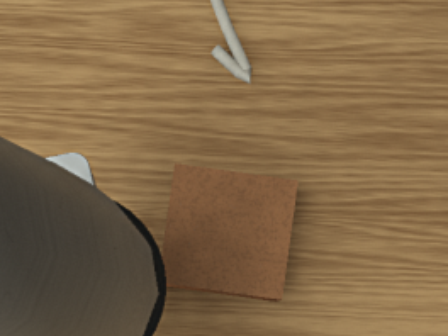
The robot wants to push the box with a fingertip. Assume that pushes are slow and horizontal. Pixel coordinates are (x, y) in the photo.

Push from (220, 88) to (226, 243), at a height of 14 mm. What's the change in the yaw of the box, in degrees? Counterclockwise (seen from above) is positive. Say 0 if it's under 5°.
0

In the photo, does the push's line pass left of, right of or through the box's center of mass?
Through it
